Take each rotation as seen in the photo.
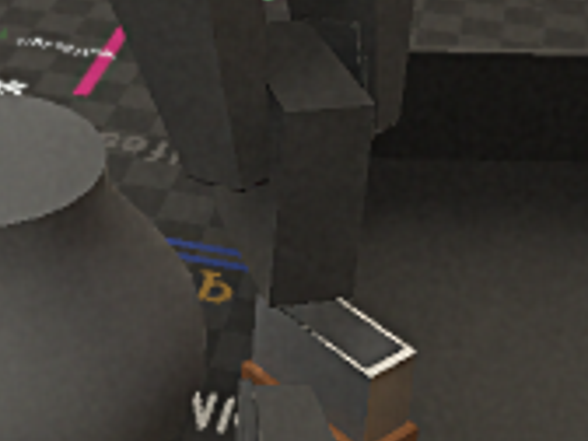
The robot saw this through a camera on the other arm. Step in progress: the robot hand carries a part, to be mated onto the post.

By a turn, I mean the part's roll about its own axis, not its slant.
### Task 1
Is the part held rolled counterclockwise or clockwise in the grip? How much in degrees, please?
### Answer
25 deg clockwise

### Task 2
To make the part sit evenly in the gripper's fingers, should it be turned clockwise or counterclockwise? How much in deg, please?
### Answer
25 deg counterclockwise
